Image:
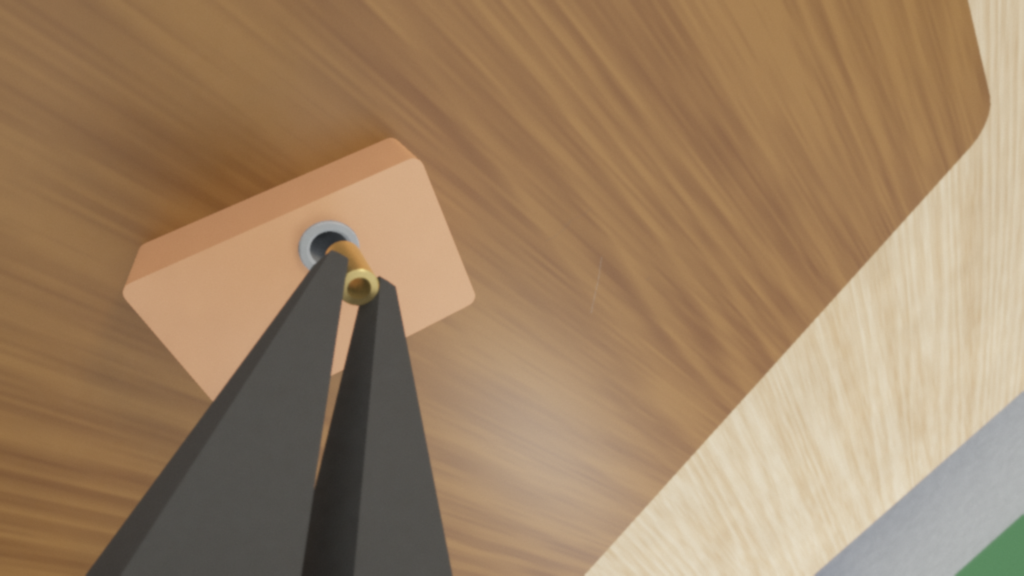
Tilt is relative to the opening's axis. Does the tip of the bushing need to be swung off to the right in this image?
Yes.

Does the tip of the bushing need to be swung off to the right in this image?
Yes.

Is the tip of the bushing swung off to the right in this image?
No.

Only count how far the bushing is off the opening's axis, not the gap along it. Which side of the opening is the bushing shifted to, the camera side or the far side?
The camera side, 4.2 mm.

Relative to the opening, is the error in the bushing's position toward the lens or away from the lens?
Toward the lens

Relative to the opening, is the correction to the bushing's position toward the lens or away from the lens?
Away from the lens

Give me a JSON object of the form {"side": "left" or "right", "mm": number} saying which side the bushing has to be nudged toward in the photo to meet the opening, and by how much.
{"side": "left", "mm": 2.4}

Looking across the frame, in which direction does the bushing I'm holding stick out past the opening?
To the right.
